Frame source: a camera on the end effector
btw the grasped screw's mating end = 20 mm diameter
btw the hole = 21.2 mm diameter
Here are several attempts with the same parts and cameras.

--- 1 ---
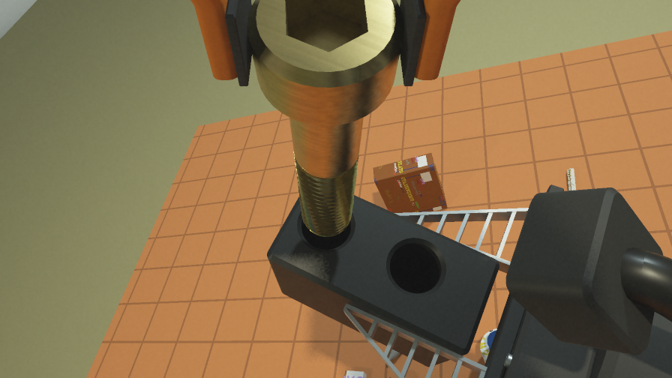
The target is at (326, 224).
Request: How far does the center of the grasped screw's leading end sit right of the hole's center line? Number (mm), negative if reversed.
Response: 0
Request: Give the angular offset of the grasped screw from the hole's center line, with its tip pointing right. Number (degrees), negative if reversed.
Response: 0
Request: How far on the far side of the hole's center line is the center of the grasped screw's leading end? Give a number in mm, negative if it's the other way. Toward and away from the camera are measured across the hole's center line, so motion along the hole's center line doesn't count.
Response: 0
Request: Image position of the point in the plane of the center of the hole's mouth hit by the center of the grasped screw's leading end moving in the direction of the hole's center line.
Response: (326, 224)

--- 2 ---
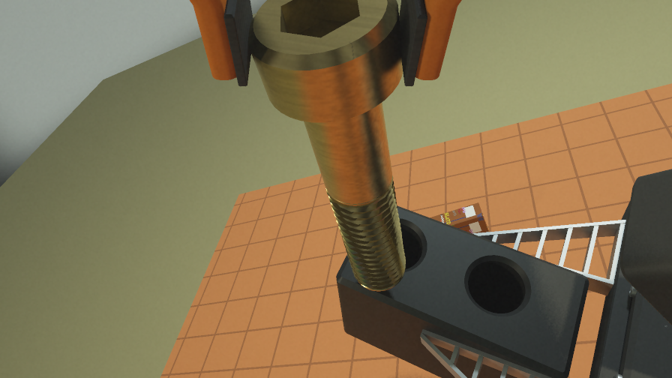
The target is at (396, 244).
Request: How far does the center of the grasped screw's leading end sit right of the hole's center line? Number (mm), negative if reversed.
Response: -6
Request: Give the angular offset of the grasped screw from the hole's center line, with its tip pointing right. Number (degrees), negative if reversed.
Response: +8
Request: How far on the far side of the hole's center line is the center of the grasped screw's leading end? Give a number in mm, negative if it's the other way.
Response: -15
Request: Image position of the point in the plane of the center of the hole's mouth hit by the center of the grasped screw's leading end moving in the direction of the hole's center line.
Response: (379, 277)

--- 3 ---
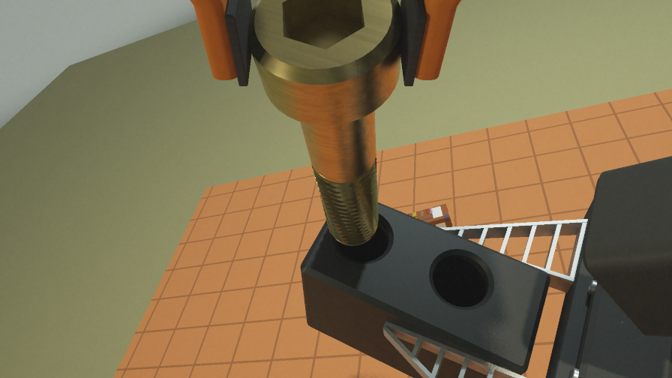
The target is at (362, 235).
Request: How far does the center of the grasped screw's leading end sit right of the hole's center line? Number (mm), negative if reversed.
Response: -4
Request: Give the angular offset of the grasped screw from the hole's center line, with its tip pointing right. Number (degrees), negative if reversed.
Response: +5
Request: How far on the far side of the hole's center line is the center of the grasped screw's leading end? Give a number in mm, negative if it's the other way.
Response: +3
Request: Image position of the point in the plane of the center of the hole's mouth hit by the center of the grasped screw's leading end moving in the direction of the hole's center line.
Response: (352, 228)

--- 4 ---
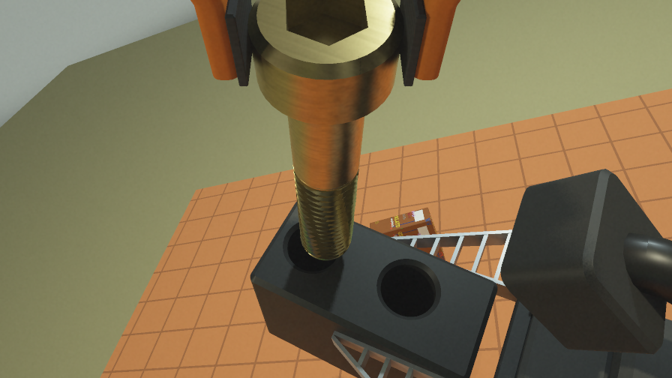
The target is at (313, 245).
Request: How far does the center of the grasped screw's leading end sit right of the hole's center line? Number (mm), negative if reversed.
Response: +5
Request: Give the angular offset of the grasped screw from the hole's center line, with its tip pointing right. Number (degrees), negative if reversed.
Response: 0
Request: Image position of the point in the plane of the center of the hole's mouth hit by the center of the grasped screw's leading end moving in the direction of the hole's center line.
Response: (326, 245)

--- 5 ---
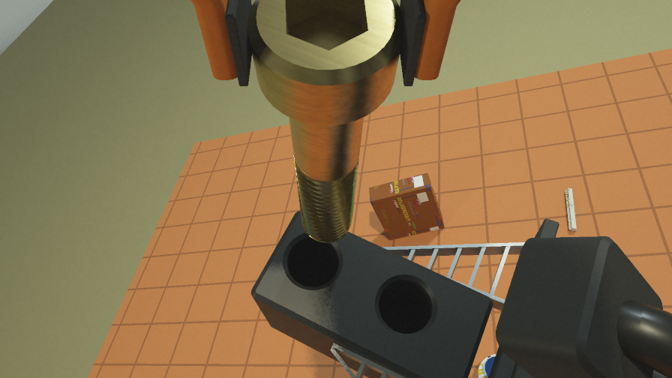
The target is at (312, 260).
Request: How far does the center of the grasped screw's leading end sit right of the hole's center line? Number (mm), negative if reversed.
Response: +6
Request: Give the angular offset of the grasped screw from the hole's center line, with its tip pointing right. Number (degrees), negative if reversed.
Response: 0
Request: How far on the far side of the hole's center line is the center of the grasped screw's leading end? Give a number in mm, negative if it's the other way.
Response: +13
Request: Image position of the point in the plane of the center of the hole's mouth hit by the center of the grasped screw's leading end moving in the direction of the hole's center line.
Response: (326, 230)

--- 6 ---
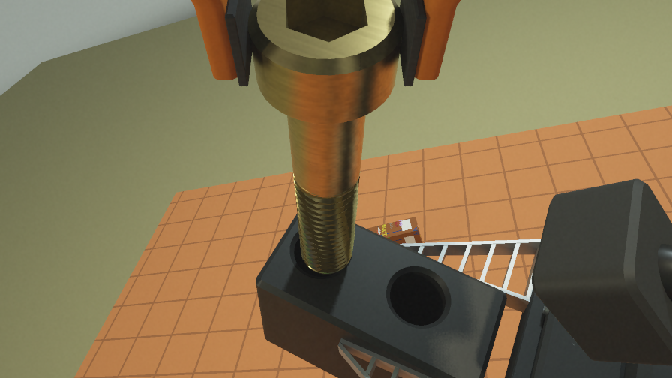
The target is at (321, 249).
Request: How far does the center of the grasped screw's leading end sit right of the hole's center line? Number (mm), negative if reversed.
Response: +2
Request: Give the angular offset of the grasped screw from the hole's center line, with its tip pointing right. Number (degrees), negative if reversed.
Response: +3
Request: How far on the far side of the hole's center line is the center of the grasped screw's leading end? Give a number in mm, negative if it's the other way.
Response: -2
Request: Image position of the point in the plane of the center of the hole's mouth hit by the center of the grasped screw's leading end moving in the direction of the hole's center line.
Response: (326, 254)
